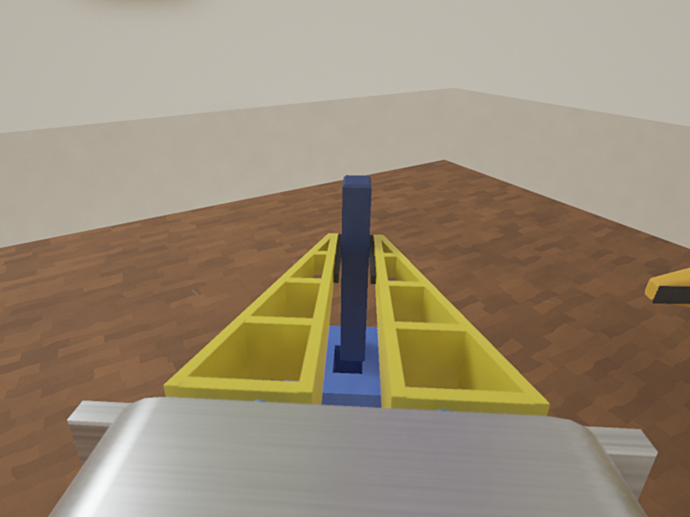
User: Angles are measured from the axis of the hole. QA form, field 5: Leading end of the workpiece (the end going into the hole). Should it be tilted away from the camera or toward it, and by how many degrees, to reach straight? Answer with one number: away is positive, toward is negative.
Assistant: 4°

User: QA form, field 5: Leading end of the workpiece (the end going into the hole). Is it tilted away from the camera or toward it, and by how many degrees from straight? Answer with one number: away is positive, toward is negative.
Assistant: -4°

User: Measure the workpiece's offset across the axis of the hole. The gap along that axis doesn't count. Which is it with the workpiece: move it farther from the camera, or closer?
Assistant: Move it closer to the camera, 4.4 mm.

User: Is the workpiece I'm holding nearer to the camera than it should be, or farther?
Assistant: It's farther than it should be.

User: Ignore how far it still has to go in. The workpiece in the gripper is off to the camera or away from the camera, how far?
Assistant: Away from the camera, 4.4 mm.

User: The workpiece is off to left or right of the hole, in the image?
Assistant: Right

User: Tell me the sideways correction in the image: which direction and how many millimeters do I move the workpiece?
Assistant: Left, 2.1 mm
